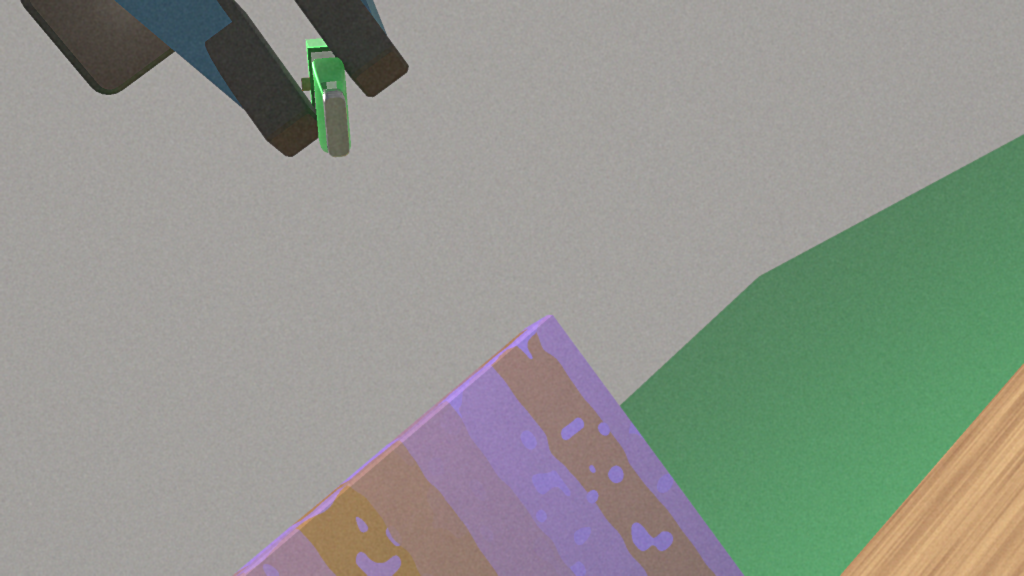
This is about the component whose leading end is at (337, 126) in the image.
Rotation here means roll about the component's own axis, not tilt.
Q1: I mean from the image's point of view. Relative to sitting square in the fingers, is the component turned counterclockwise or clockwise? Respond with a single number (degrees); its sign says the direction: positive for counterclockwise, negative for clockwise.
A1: -32
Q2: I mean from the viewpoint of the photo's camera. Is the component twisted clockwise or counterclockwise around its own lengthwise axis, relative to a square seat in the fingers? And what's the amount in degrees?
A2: clockwise, 32°
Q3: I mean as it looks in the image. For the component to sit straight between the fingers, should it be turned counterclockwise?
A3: yes
